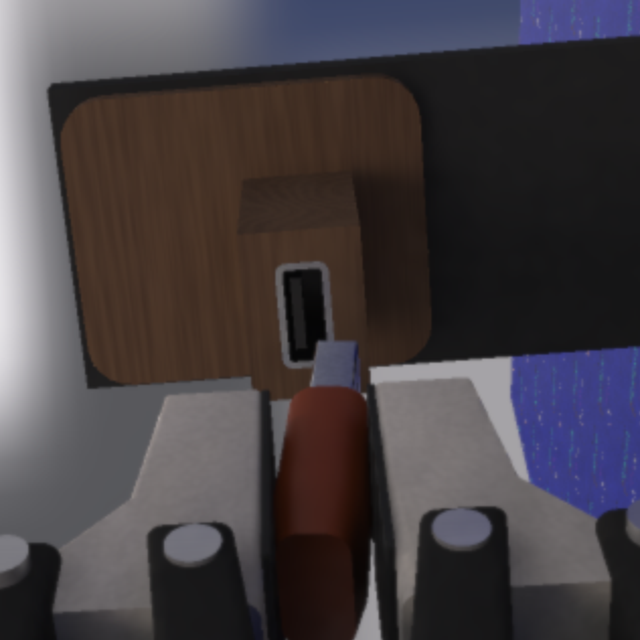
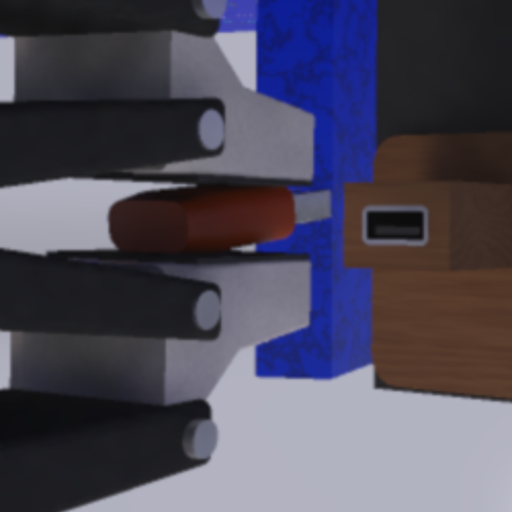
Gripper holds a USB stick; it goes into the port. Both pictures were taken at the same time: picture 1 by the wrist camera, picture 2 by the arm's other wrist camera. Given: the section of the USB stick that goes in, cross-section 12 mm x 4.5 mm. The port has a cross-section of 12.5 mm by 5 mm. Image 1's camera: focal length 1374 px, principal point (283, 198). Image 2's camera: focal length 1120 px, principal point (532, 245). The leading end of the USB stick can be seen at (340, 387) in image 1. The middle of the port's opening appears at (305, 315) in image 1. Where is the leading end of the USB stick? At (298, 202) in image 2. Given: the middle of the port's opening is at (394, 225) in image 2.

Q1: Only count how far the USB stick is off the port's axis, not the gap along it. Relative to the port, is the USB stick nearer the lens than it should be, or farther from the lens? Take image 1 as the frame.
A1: Nearer
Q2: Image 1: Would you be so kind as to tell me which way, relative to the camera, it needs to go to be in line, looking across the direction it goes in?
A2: Away from the camera
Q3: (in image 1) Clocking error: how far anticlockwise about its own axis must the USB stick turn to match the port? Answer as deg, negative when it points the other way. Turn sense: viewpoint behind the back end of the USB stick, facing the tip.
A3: 1
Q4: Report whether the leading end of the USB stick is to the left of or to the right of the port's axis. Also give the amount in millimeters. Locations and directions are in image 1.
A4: 3.5 mm right
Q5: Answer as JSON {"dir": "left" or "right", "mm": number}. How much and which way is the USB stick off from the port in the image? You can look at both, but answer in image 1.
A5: {"dir": "right", "mm": 3.5}
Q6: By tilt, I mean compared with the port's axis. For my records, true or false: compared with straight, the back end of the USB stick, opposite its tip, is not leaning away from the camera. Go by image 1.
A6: False
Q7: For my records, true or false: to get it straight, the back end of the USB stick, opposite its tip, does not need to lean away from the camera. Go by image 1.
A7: True
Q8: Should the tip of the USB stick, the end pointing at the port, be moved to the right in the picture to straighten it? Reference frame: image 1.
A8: No
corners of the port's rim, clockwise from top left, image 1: (281, 270), (321, 267), (328, 359), (289, 362)
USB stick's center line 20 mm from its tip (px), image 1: (327, 498)
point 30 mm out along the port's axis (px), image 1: (309, 421)
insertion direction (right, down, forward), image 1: [0.00, -0.29, 0.96]
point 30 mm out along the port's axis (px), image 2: (274, 225)
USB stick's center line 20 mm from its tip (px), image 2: (216, 215)
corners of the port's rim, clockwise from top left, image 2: (366, 211), (424, 211), (424, 240), (366, 239)
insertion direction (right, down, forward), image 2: [0.50, -0.01, 0.87]
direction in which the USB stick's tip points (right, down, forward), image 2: [0.39, -0.13, 0.91]
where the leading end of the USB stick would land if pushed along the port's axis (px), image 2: (391, 205)
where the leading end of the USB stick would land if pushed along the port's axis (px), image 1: (332, 307)
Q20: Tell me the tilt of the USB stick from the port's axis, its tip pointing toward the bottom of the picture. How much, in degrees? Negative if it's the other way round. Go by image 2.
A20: -6
